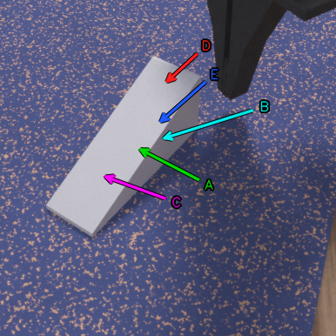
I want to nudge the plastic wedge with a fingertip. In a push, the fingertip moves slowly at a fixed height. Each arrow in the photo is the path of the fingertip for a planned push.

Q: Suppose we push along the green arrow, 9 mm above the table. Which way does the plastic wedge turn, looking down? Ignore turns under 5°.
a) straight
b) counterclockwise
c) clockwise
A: c
